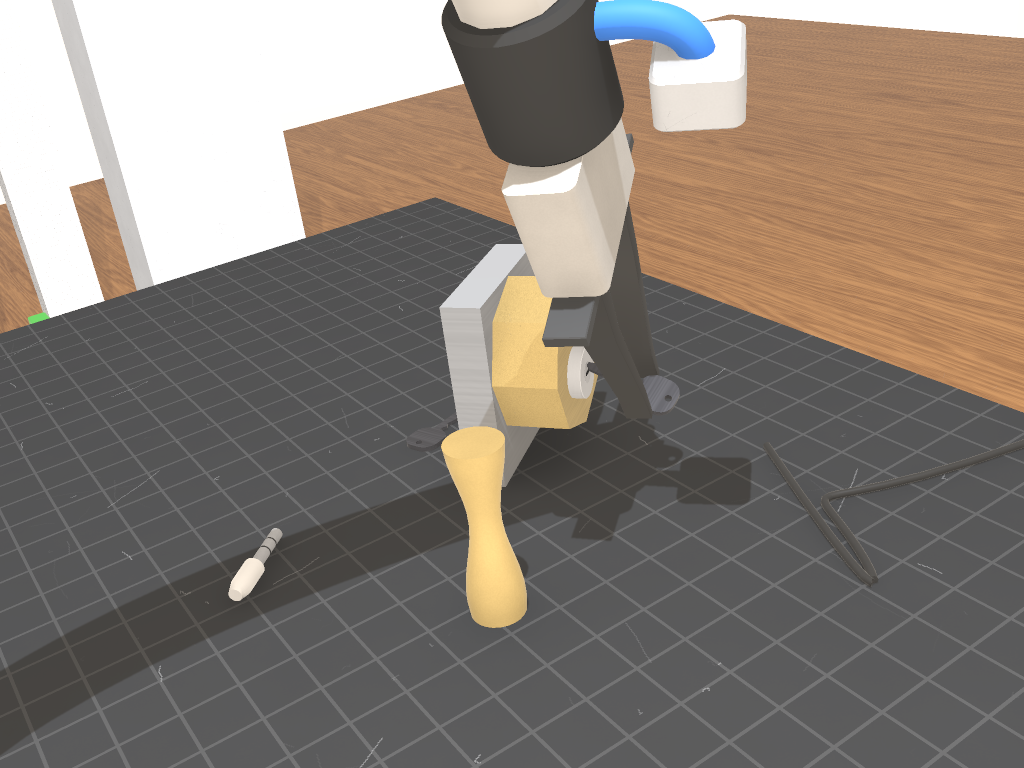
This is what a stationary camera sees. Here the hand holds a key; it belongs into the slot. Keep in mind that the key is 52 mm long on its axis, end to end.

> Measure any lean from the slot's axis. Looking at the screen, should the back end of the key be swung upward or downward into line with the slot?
upward
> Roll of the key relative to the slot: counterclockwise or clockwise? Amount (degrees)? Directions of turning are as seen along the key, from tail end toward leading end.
Hard to tell from this view: somewhere between 17.0° counterclockwise and 58.0° counterclockwise. A closer look or another angle would help.
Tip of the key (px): [587, 364]
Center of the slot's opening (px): [587, 372]
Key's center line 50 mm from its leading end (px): [671, 401]
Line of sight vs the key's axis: 74.1°
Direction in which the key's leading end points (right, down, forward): [-0.86, -0.40, 0.33]
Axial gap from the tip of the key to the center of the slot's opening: 1 mm
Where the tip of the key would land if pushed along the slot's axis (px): [586, 364]
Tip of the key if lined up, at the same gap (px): [588, 372]
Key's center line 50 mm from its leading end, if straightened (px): [680, 367]
